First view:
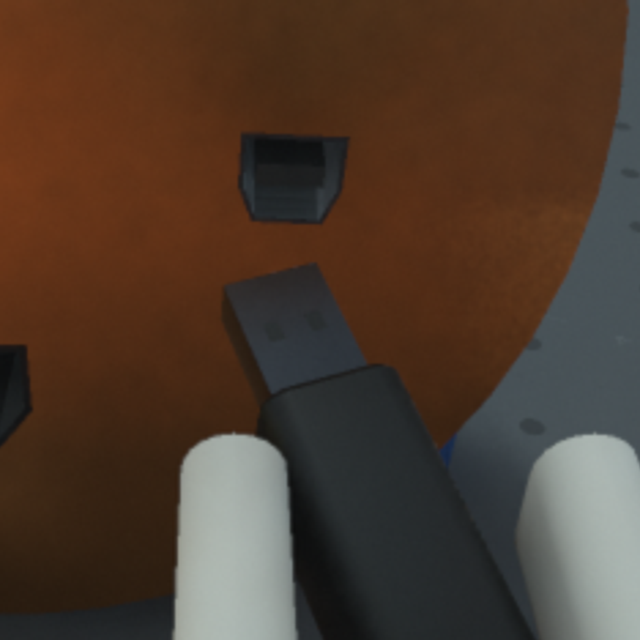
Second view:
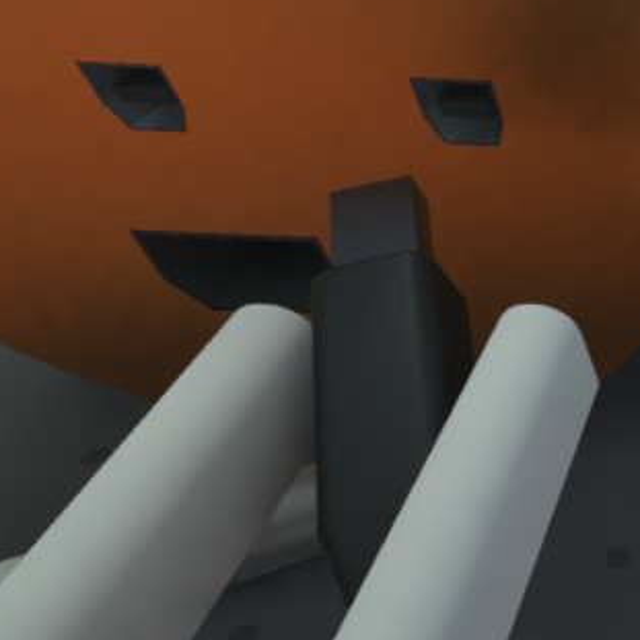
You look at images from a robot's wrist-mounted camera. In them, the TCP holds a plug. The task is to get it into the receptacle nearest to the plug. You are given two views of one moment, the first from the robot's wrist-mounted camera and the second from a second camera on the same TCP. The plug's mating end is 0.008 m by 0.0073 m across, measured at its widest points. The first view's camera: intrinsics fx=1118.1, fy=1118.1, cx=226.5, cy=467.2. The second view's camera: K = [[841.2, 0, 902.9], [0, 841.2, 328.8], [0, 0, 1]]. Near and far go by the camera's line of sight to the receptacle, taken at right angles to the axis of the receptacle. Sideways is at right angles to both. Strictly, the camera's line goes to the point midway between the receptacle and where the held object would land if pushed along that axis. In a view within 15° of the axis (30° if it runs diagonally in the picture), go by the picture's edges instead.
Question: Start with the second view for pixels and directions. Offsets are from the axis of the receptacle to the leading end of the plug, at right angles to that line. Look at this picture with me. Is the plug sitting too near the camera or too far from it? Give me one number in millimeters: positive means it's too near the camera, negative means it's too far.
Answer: -3 mm
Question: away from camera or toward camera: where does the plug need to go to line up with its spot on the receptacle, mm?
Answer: toward camera, 3 mm
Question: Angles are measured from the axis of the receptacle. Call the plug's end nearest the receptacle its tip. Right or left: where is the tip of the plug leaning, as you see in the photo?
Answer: left
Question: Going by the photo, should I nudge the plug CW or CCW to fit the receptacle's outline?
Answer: Nudge it 3° CW.
